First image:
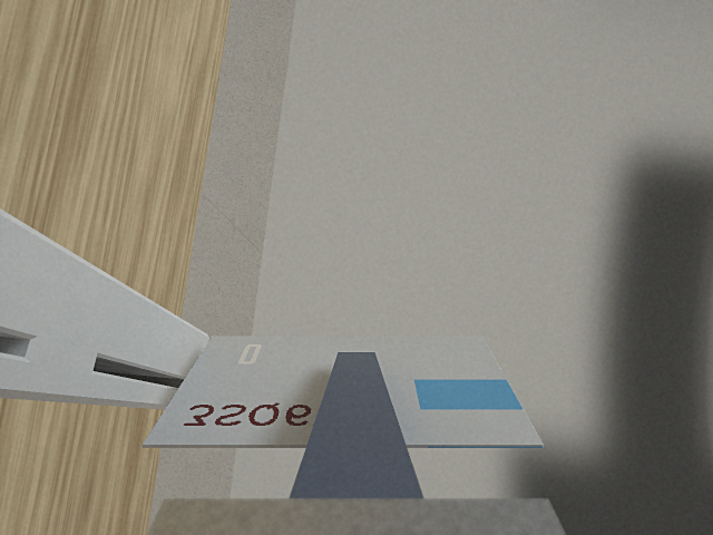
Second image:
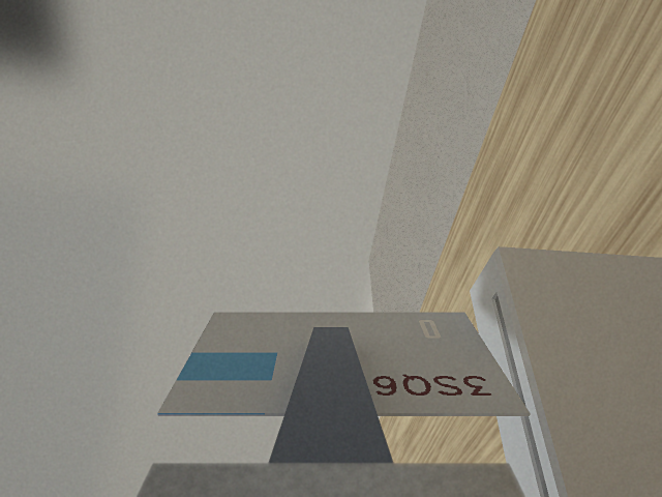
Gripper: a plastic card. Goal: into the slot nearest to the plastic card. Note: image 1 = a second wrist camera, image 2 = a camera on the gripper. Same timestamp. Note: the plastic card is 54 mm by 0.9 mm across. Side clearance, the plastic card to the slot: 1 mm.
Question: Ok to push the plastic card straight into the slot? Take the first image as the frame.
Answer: No. Tilt the plastic card's tail end 6 degrees down in the image, pivoting on its leading end. Roll it 35 degrees clockwise, as seen from its tail end. Move the plastic card 8.4 mm towards the camera. Then guide it straight in.

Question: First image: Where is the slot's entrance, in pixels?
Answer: (151, 376)

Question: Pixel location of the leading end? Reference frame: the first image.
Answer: (183, 381)

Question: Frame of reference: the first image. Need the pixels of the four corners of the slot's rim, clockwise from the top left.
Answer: (98, 356), (188, 380), (186, 389), (94, 371)

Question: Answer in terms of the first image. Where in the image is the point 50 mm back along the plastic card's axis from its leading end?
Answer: (371, 381)

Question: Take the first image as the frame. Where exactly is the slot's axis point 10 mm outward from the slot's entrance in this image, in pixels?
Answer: (191, 380)

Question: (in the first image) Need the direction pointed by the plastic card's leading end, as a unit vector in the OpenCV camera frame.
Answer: [-1.00, 0.00, 0.00]

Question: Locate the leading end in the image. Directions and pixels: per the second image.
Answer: (491, 354)

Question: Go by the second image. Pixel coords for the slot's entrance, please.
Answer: (516, 383)

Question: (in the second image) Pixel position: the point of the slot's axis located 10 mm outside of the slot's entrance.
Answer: (481, 381)

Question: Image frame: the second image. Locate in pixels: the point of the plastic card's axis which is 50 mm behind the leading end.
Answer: (316, 354)

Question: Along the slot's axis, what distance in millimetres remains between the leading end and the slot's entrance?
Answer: 5.3 mm

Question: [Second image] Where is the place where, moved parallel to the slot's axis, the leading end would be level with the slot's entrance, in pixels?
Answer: (509, 355)

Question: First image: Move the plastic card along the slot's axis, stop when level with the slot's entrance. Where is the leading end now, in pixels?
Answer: (164, 379)
